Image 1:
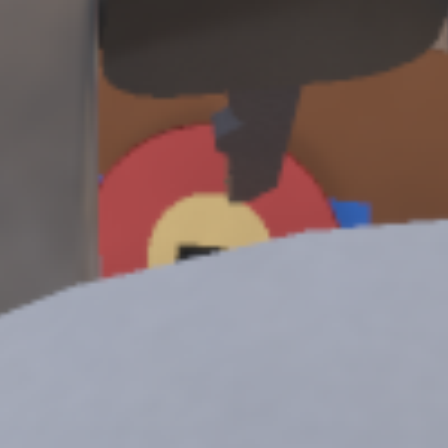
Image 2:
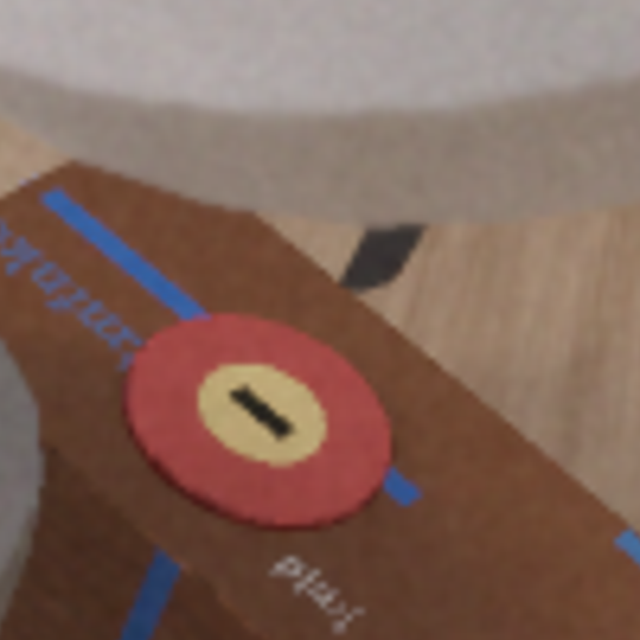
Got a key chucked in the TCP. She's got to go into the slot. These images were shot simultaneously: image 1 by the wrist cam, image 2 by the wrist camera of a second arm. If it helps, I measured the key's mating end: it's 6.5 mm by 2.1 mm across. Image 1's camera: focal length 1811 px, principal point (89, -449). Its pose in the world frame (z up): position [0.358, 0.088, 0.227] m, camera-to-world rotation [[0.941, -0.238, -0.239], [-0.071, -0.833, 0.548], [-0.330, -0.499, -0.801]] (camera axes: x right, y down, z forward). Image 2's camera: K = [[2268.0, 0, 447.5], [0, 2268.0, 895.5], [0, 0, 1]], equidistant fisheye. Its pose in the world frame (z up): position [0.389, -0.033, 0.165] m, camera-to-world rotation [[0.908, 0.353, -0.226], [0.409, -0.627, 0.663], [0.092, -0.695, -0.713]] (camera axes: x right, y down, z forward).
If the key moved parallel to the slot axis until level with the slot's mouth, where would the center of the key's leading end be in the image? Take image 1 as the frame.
(224, 224)
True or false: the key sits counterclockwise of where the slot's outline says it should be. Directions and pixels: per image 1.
True.
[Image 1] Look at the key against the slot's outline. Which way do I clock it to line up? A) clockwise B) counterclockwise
A
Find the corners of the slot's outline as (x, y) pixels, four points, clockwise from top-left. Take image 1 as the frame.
(176, 243), (247, 250), (246, 277), (174, 270)
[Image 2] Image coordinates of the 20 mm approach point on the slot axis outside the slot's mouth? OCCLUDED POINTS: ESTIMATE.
(331, 264)
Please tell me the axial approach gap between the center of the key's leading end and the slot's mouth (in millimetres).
16.6
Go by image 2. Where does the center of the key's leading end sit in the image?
(351, 284)
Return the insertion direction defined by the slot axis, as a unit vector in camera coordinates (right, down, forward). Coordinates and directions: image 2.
[-0.36, 0.50, 0.79]
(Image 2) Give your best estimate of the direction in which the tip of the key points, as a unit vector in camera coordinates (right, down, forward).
[-0.45, 0.59, 0.67]
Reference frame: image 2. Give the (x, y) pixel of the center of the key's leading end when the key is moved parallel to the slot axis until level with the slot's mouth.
(293, 404)
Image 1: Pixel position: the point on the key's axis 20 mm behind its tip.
(255, 102)
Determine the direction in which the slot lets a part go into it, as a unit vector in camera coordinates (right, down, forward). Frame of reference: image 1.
[0.00, 0.50, 0.87]
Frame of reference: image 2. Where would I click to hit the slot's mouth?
(262, 412)
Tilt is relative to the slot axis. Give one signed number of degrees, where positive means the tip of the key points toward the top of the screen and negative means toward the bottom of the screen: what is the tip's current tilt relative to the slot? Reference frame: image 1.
-10
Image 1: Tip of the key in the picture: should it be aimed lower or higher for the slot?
higher
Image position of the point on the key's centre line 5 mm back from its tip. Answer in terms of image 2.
(375, 242)
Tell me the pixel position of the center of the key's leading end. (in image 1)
(237, 191)
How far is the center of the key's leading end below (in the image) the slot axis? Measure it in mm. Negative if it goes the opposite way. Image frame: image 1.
-3.4
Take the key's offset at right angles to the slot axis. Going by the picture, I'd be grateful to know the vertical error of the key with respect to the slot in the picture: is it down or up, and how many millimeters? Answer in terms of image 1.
Up, 3.4 mm
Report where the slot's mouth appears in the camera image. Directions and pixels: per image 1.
(211, 260)
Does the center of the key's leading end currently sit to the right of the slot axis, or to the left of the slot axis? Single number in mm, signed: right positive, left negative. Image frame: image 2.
2.4
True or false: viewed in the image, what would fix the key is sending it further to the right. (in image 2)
False
